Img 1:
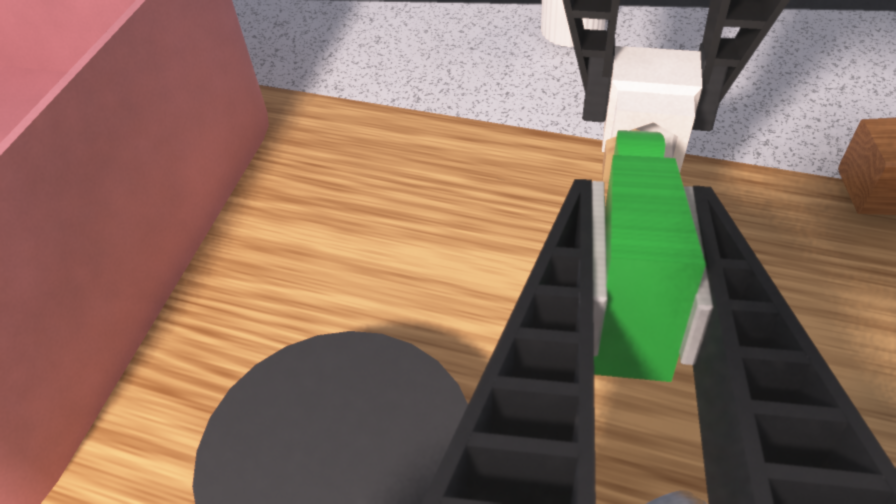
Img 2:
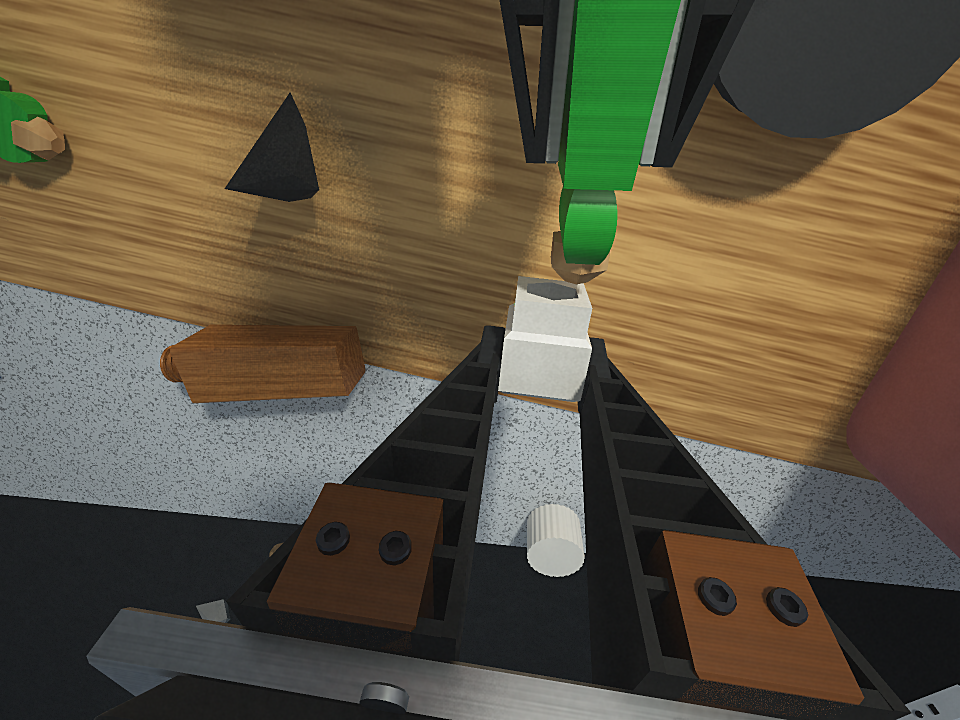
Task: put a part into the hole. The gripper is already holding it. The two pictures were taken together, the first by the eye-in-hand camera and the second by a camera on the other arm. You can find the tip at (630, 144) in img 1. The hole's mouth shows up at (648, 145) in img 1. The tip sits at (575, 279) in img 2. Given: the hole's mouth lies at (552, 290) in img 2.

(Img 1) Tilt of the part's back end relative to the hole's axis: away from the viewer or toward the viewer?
Toward
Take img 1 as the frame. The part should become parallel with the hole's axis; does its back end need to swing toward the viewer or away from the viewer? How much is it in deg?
Away, 6°
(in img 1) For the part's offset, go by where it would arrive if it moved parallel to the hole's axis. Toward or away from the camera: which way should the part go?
Away from the camera
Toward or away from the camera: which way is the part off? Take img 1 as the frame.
Toward the camera
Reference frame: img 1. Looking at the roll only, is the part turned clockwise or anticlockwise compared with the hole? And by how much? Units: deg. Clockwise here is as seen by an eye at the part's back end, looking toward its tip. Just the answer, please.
0°
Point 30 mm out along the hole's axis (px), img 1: (646, 243)
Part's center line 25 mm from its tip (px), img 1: (635, 217)
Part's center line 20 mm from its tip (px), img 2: (589, 184)
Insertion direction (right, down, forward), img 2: [-0.08, 0.88, 0.46]
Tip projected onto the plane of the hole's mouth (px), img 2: (572, 297)
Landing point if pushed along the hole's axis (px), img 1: (631, 132)
